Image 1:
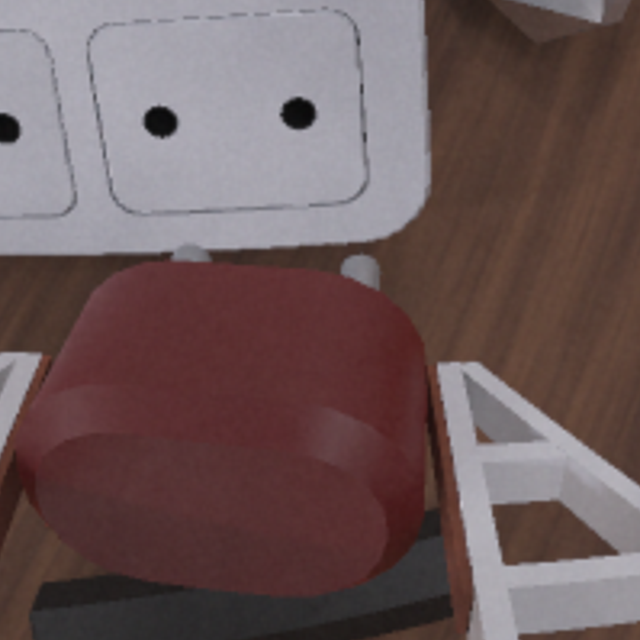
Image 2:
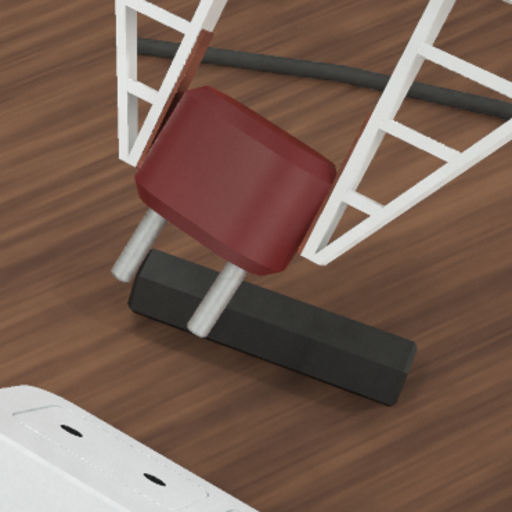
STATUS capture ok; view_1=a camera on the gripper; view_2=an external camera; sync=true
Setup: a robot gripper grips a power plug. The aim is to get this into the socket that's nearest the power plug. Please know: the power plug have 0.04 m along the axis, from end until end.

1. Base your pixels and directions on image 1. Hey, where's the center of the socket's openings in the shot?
(229, 118)

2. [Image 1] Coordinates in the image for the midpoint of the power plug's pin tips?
(276, 264)

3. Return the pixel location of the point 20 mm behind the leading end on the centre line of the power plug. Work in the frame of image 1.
(247, 372)

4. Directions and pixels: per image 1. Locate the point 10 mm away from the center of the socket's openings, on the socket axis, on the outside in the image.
(223, 151)

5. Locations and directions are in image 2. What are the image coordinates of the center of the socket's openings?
(112, 455)

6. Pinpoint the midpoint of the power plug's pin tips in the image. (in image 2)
(156, 304)

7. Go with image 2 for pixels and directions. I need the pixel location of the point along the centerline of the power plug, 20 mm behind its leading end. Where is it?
(212, 217)

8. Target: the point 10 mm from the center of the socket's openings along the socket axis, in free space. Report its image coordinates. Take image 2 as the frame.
(135, 409)

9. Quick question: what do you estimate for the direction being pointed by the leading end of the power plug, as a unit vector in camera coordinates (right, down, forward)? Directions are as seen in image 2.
[-0.50, 0.82, 0.28]

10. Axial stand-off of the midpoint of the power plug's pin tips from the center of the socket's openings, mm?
29.0 mm

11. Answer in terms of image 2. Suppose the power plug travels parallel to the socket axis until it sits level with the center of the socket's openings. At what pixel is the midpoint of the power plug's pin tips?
(90, 435)

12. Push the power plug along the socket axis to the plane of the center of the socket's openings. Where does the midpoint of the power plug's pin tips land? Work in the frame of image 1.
(283, 147)

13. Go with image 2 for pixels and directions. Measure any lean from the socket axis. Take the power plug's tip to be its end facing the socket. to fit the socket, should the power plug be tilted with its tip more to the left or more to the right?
right

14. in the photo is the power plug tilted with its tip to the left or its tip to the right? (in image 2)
left

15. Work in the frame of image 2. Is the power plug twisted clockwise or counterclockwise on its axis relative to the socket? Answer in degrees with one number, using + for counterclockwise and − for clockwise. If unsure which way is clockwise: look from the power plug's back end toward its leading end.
-4

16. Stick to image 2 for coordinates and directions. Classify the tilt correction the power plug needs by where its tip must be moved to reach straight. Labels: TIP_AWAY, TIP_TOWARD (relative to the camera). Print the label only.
TIP_TOWARD

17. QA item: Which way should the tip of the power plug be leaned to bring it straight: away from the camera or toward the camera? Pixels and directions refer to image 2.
The tip should be leaned 3° toward the camera.

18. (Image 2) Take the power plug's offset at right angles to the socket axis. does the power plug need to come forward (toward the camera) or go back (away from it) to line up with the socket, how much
forward, 6.5 mm

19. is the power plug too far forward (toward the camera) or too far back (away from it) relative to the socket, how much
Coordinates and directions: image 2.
too far back, 6.5 mm

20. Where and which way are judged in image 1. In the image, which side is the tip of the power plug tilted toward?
Right

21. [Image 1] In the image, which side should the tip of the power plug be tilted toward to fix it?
Left
